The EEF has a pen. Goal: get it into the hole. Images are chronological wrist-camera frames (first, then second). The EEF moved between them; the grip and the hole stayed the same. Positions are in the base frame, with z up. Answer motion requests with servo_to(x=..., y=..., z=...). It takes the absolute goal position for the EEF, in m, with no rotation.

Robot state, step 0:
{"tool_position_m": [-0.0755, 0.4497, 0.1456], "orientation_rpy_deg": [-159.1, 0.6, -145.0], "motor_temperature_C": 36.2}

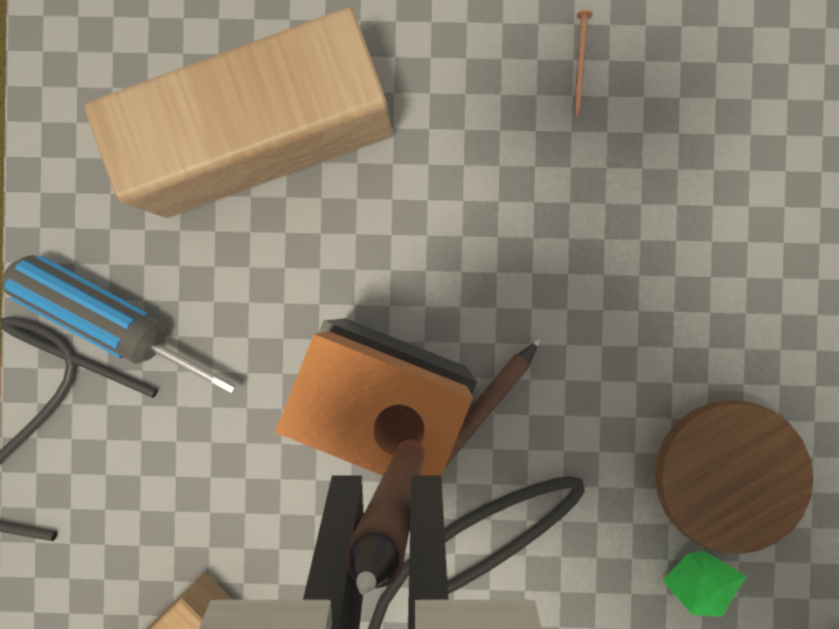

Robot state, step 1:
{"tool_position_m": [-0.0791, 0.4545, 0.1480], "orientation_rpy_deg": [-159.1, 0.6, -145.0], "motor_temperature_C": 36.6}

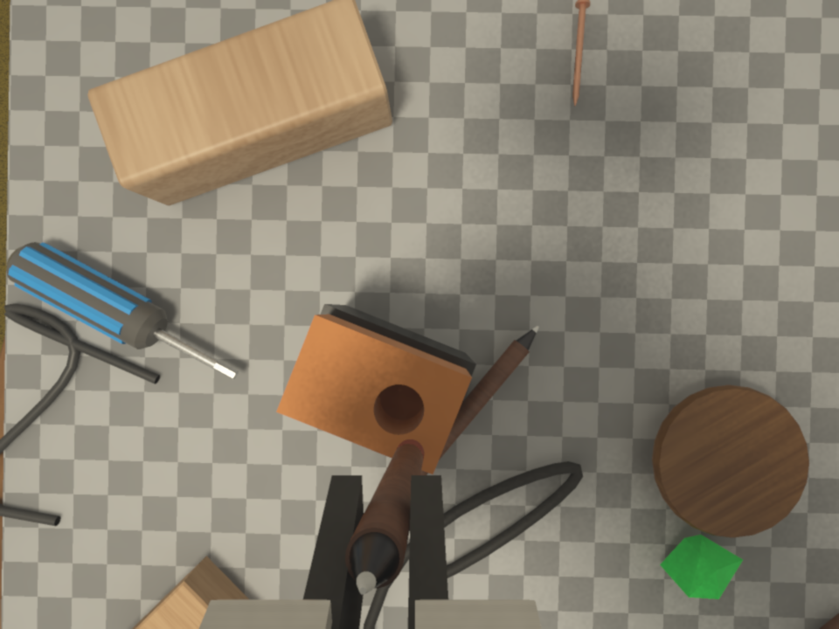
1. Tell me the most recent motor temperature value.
36.6 C
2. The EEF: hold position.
servo_to(x=-0.0791, y=0.4545, z=0.1480)
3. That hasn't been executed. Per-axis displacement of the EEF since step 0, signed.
[-0.0036, 0.0048, 0.0024]
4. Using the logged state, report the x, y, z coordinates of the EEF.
[-0.0791, 0.4545, 0.1480]
